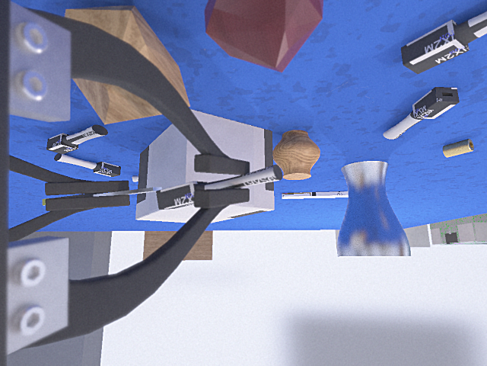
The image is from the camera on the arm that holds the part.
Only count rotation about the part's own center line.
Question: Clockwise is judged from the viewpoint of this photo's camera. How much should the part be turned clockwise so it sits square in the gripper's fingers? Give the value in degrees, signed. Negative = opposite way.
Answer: -2
